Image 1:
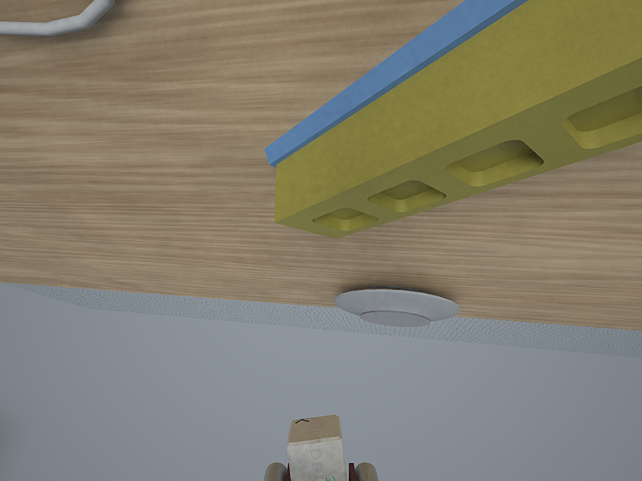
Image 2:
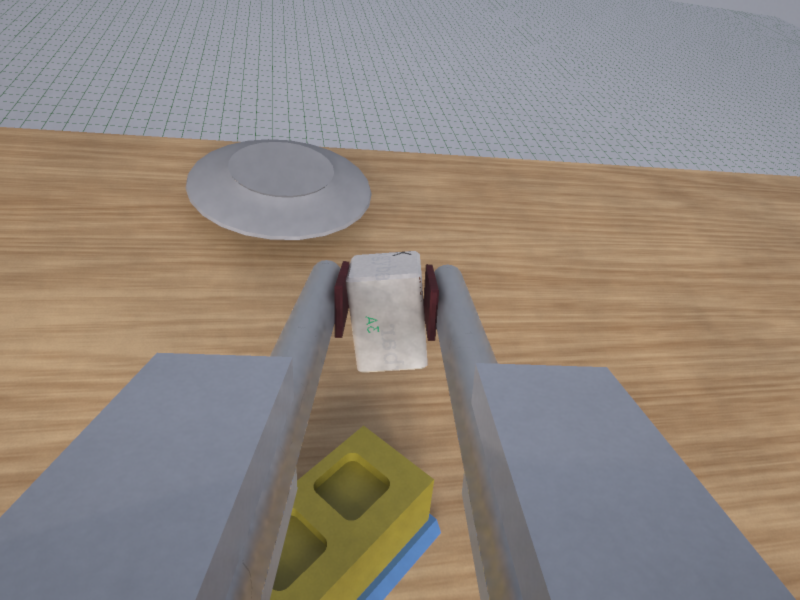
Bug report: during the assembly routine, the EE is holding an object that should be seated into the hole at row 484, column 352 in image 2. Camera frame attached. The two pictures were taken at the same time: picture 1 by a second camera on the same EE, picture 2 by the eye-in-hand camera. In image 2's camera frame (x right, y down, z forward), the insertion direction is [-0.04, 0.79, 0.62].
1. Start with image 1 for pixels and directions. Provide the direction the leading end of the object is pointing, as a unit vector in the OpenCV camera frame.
[-0.12, -0.99, 0.05]
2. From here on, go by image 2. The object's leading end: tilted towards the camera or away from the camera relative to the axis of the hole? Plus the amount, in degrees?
Towards, 14.0 degrees
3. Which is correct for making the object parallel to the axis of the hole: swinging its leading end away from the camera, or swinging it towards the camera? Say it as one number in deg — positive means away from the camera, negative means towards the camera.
14.0
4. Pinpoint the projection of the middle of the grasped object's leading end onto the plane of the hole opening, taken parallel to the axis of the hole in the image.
[385, 514]
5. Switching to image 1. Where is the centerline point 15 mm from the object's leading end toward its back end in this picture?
[319, 473]
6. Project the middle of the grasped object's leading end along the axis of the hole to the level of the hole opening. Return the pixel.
[315, 210]
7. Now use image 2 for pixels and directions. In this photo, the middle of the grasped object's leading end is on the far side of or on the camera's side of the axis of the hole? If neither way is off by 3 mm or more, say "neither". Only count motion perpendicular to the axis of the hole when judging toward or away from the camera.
Camera's side
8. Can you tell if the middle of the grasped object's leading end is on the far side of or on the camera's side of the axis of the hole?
Camera's side
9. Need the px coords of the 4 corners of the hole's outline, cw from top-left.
[309, 486], [352, 449], [394, 483], [351, 525]
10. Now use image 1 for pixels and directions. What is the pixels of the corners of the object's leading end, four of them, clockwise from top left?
[292, 420], [336, 414], [339, 436], [288, 443]
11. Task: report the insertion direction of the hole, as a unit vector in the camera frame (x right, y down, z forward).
[0.00, -0.96, 0.29]
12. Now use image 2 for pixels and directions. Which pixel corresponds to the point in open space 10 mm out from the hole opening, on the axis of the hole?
[351, 468]
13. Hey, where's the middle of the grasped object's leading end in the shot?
[393, 354]
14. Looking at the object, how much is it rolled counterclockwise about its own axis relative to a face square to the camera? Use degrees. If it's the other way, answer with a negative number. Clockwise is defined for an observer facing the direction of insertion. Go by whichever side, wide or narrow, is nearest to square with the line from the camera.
-3.8
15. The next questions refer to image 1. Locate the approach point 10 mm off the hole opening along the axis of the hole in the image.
[345, 242]
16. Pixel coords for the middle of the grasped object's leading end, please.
[314, 427]
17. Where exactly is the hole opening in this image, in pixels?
[345, 220]
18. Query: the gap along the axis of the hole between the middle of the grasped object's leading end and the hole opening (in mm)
79 mm
